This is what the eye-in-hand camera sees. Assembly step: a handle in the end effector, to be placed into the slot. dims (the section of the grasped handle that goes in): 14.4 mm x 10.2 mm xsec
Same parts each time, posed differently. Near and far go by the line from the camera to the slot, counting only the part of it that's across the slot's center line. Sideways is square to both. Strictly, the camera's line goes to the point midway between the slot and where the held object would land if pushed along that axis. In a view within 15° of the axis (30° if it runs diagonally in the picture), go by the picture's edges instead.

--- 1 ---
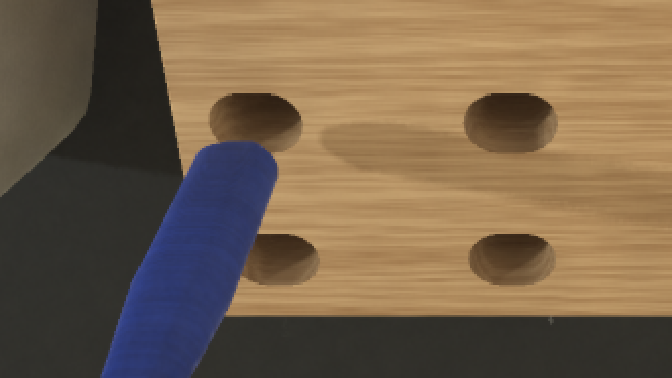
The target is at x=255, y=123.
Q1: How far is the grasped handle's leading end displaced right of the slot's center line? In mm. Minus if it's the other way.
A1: 0.0

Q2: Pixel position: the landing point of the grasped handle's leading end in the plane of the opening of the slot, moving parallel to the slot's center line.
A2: x=255, y=123

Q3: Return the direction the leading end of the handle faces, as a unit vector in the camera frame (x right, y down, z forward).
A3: [0.00, -0.46, 0.89]

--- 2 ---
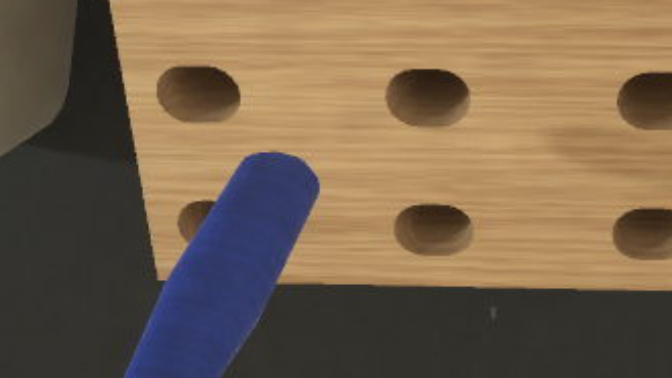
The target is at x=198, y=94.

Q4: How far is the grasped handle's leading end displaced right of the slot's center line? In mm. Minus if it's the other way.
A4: +20.7

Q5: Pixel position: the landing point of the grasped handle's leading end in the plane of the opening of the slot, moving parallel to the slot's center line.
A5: x=322, y=91

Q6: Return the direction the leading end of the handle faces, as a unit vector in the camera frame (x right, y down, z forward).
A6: [0.08, -0.42, 0.90]

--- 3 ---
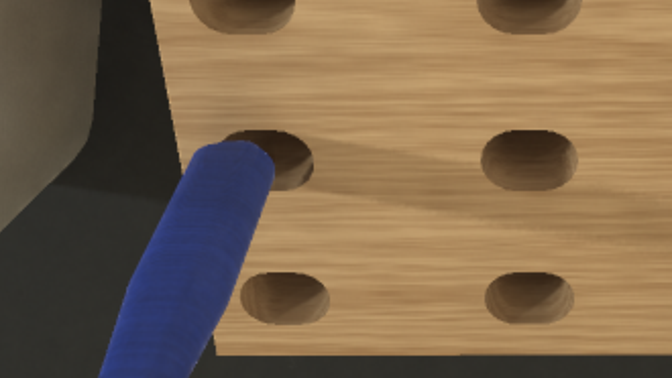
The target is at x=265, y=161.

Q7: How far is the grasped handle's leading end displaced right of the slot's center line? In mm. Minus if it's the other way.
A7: -4.6

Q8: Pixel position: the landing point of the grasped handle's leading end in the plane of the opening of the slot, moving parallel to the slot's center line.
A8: x=240, y=150

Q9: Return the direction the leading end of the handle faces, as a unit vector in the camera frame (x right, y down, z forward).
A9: [-0.01, -0.46, 0.89]

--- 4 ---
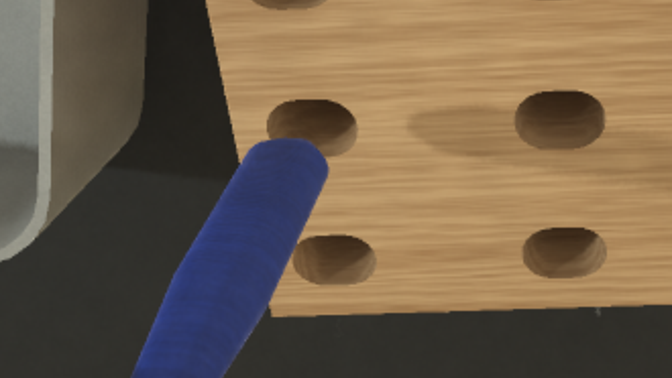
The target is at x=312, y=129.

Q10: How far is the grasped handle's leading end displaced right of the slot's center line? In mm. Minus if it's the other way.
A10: -1.6

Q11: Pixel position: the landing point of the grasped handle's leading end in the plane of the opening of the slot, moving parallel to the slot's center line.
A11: x=310, y=107

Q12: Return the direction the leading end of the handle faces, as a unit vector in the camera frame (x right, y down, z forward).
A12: [0.10, -0.47, 0.87]

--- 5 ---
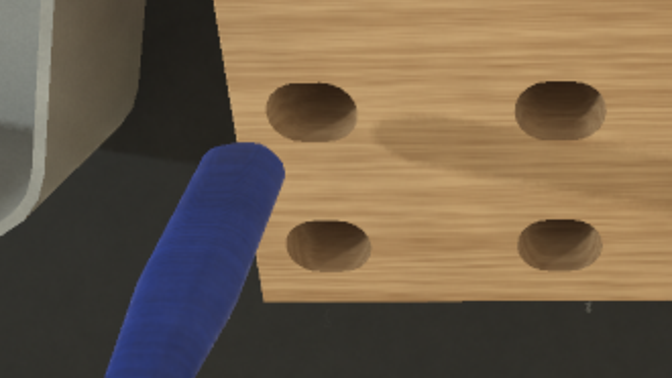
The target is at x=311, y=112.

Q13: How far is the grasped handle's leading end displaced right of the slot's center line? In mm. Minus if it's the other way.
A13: -7.4

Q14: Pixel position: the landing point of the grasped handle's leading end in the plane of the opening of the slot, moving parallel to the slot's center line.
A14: x=269, y=110

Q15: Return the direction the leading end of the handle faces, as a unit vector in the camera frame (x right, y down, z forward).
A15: [0.01, -0.46, 0.89]

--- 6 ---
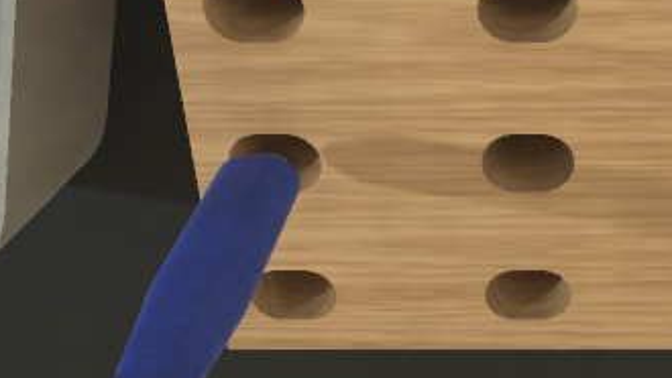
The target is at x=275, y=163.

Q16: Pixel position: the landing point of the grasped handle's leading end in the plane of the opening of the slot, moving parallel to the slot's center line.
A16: x=275, y=142

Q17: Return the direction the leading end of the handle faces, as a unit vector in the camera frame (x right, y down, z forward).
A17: [0.04, -0.42, 0.91]

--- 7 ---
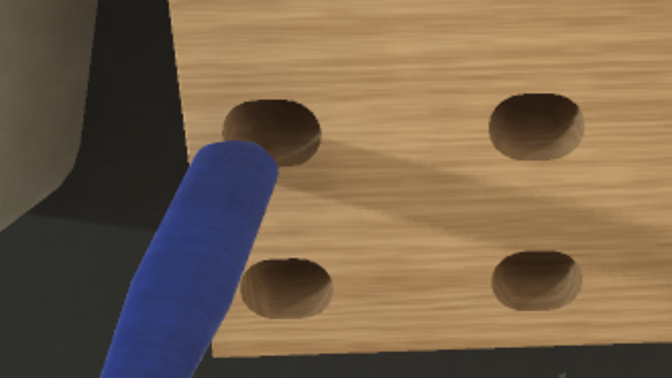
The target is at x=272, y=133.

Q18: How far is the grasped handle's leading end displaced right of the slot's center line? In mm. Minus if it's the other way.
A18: -3.1

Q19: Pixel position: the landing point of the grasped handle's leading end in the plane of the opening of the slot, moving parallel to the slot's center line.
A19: x=245, y=148

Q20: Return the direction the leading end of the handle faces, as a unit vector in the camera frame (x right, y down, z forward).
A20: [0.00, -0.46, 0.89]

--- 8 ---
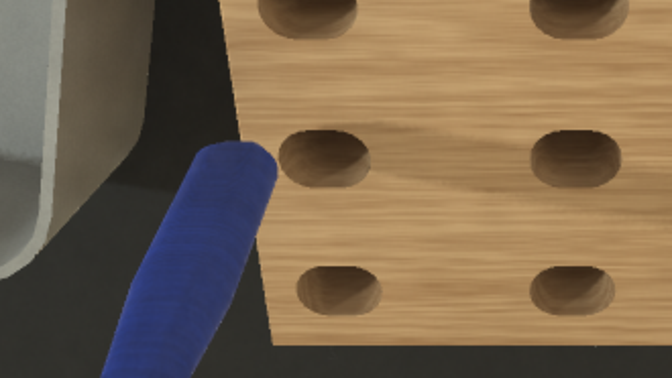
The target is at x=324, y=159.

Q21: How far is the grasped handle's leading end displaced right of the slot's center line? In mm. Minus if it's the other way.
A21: -13.9

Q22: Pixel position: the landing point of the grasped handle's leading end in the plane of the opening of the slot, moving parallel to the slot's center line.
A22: x=255, y=125

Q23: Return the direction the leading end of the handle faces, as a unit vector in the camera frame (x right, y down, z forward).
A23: [0.00, -0.46, 0.89]
